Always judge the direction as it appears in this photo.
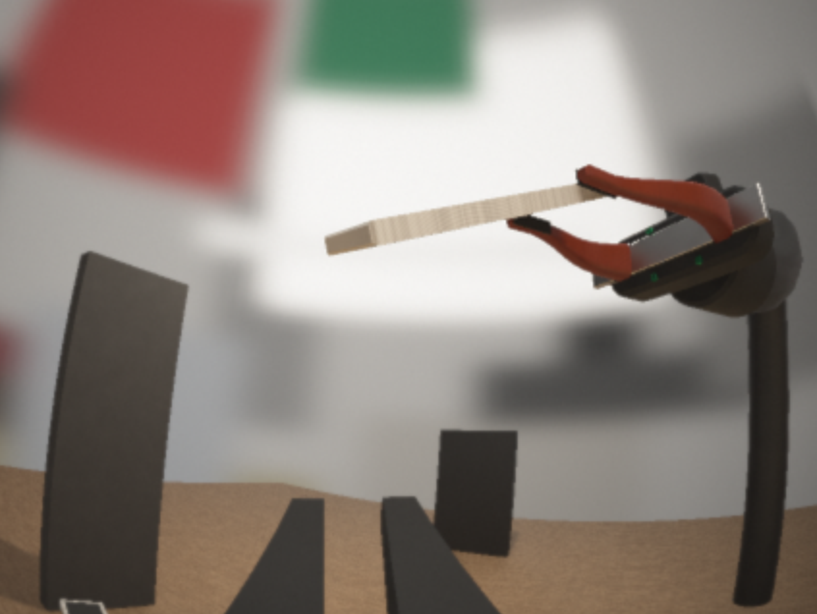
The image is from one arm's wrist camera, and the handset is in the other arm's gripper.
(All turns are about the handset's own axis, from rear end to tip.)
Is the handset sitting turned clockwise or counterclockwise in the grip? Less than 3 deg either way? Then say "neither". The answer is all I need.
Clockwise
